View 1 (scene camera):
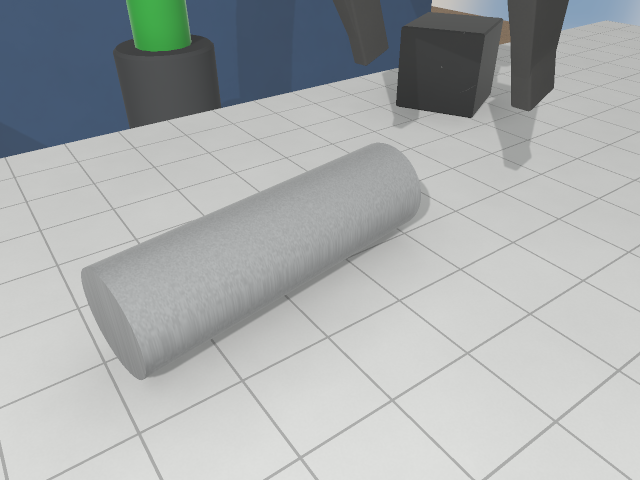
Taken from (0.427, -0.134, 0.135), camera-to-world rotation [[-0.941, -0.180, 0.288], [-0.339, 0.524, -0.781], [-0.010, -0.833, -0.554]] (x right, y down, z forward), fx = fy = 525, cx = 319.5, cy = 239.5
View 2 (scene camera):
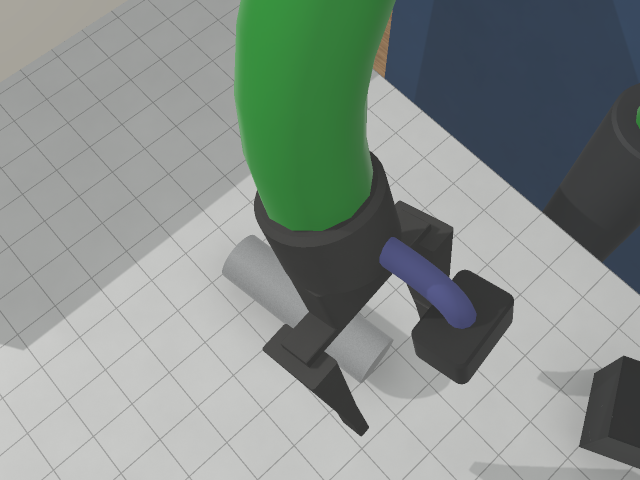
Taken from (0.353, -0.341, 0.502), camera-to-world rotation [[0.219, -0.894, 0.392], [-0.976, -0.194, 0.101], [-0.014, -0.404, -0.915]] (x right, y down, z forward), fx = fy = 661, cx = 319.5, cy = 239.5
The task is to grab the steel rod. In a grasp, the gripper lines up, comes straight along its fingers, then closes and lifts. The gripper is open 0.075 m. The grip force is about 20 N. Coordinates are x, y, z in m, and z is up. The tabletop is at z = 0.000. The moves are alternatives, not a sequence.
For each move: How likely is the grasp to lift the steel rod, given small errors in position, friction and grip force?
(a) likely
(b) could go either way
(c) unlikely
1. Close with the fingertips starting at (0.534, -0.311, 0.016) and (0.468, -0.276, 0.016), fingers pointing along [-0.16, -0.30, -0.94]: a
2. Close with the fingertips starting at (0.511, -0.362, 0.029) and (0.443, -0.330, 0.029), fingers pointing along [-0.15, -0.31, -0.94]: c
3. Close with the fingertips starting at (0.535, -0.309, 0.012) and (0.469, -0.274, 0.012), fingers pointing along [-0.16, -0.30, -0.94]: a
